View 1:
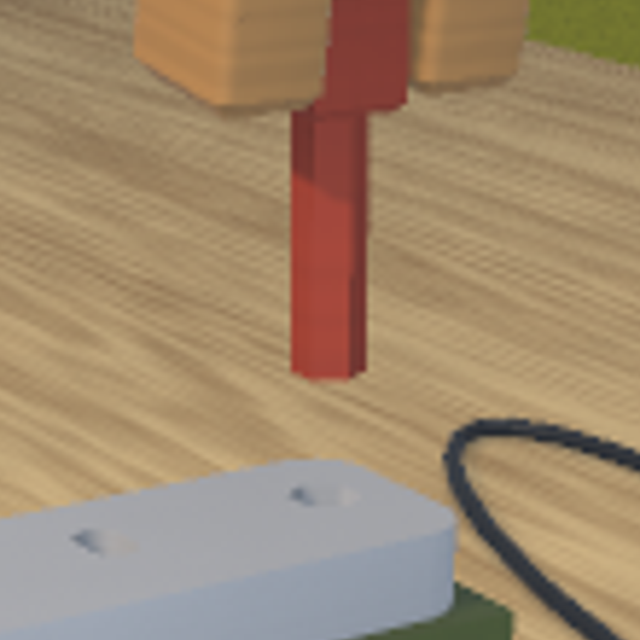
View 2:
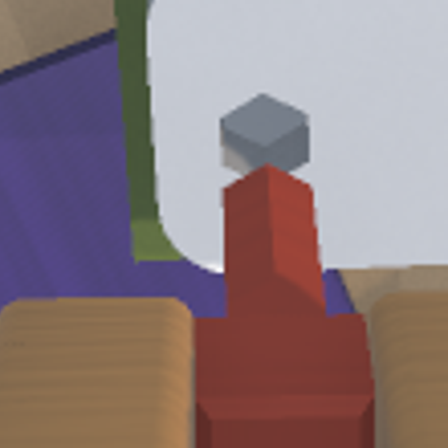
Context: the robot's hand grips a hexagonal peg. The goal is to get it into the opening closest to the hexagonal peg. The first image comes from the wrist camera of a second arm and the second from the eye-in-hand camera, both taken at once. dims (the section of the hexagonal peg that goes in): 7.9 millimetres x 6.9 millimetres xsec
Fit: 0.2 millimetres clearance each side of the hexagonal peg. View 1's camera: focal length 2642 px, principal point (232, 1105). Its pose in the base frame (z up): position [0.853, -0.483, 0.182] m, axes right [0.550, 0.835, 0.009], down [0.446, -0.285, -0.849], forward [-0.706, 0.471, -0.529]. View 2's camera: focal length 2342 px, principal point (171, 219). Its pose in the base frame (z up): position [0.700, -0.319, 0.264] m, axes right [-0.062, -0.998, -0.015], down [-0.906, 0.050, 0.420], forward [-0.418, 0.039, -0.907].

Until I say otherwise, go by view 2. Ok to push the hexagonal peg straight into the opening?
Yes. It's lined up and straight, so push it straight in.
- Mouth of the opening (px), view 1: (324, 495)
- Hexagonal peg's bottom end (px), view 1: (328, 371)
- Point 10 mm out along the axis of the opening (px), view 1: (327, 404)
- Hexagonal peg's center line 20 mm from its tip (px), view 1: (330, 176)
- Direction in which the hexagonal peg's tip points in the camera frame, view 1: [0.01, 0.85, 0.52]
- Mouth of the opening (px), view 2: (264, 140)
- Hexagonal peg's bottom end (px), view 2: (267, 210)
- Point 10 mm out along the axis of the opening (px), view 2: (267, 189)
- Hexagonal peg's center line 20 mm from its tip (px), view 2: (276, 334)
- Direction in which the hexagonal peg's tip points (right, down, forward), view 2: [0.01, -0.44, 0.90]
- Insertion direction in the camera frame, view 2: [0.01, -0.42, 0.91]
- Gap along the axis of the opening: 14 mm
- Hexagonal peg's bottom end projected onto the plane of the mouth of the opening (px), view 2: (263, 141)
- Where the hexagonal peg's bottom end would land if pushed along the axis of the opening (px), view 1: (324, 494)

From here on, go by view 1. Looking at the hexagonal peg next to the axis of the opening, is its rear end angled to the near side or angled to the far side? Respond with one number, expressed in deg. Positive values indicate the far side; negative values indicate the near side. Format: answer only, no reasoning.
0.6
